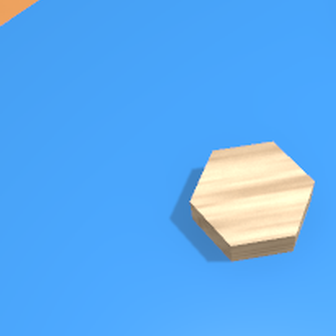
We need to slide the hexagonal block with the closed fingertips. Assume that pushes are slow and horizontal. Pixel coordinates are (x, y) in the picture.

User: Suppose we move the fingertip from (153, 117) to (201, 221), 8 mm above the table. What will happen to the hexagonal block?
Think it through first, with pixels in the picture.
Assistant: In the picture, it goes mostly down.
The center of mass is at (252, 200).
The push's line passes left of the center of mass.
Pushing down, left of the center of mass, turns it counterclockwise.
Answer: It slides, and turns counterclockwise by about 25° (seen from above).
